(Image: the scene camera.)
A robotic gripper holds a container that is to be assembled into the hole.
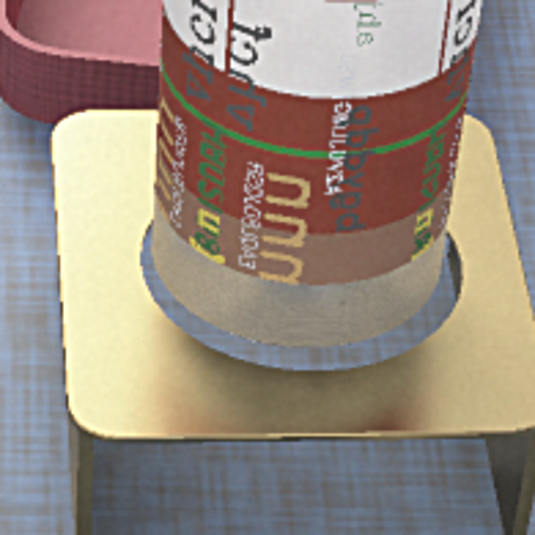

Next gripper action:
It's lined up and straight, so slide it straight in.

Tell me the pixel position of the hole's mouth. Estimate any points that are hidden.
(301, 262)

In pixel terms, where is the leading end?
(295, 258)

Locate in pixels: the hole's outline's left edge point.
(140, 247)

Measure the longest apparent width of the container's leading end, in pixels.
270 px

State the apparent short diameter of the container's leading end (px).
173 px

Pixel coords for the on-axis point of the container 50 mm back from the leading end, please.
(316, 52)

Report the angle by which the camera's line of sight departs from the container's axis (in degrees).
51°

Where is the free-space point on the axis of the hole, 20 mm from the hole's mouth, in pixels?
(309, 183)

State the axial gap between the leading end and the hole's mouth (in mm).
2.4 mm

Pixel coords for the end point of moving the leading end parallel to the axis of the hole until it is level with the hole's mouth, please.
(294, 267)

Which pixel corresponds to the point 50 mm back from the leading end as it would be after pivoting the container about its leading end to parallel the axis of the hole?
(314, 51)
